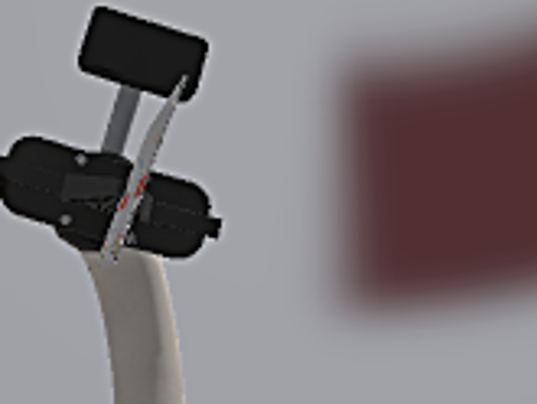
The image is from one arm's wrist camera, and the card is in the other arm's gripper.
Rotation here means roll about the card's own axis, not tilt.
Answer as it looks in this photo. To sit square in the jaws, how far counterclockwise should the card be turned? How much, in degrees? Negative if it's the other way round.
7
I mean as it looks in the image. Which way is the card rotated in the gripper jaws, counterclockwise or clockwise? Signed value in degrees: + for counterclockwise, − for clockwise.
-7
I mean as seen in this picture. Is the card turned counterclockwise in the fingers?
No
